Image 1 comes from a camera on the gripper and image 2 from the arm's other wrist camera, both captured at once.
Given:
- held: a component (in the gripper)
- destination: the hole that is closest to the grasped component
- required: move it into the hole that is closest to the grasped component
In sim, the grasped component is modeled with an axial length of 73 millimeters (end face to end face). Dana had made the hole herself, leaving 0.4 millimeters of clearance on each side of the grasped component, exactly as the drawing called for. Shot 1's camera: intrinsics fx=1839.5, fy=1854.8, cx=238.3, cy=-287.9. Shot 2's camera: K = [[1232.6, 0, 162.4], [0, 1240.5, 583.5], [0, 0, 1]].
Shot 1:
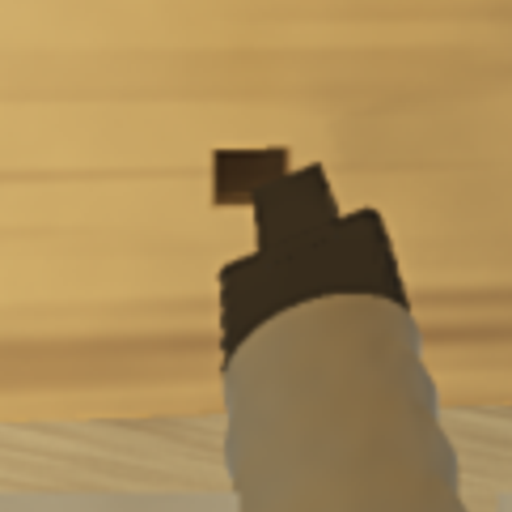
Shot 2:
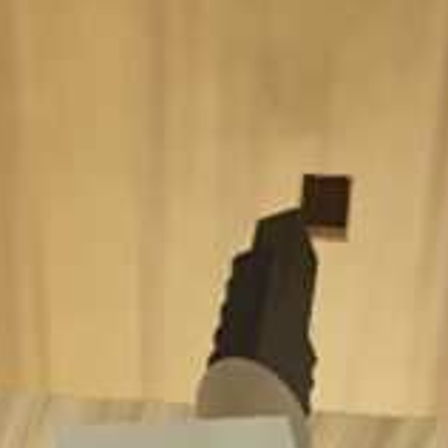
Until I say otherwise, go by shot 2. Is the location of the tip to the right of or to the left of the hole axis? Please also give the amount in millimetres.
left, 3 mm
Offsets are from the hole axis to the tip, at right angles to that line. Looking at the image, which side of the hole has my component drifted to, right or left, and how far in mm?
Left, 3 mm
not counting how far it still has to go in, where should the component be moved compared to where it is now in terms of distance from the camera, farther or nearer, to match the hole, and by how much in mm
farther, 2 mm
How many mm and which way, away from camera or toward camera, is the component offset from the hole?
2 mm toward the camera.
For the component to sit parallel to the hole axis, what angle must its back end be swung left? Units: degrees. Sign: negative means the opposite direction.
-2
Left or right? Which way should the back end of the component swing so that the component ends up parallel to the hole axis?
right
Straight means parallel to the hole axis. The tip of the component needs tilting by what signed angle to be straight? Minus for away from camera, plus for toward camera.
-4°
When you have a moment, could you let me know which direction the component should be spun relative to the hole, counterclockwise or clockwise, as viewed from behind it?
Clockwise
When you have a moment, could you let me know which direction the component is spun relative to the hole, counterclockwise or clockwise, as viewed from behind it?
Counterclockwise
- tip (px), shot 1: [295, 197]
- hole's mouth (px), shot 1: [251, 177]
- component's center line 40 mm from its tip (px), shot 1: [338, 474]
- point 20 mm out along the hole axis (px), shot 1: [283, 284]
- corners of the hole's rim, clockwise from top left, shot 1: [213, 150], [289, 149], [288, 204], [213, 206]
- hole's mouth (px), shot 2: [324, 207]
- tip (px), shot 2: [288, 239]
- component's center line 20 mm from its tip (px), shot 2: [265, 368]
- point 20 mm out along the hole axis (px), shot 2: [318, 301]
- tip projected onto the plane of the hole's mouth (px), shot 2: [294, 187]
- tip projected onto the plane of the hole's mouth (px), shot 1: [274, 140]
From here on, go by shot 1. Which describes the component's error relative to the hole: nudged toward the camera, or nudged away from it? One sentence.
It's nudged toward the camera.
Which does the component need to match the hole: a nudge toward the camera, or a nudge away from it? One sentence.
It needs a nudge away from the camera.
